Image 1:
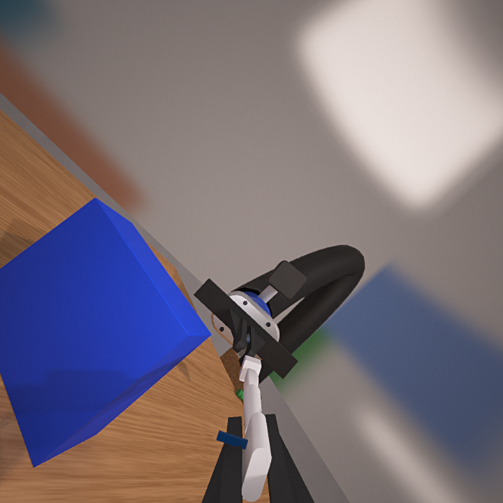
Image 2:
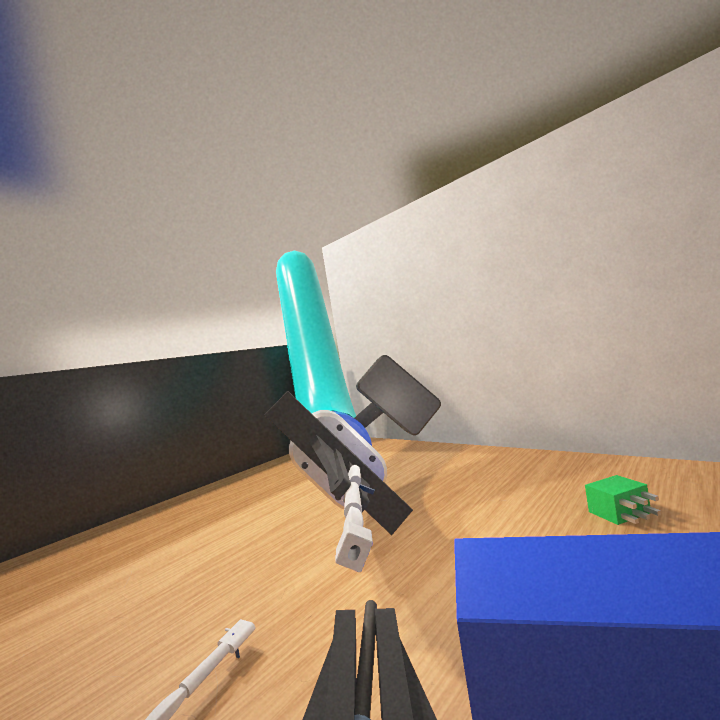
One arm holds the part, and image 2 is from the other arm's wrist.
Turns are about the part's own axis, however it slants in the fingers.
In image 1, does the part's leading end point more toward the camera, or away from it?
Away
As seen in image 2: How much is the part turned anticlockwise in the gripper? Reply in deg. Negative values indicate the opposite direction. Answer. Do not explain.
+21
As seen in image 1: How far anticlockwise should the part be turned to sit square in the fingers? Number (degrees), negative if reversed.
+21
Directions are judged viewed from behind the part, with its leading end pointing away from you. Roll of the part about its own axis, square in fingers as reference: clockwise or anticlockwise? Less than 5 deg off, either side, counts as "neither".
Clockwise
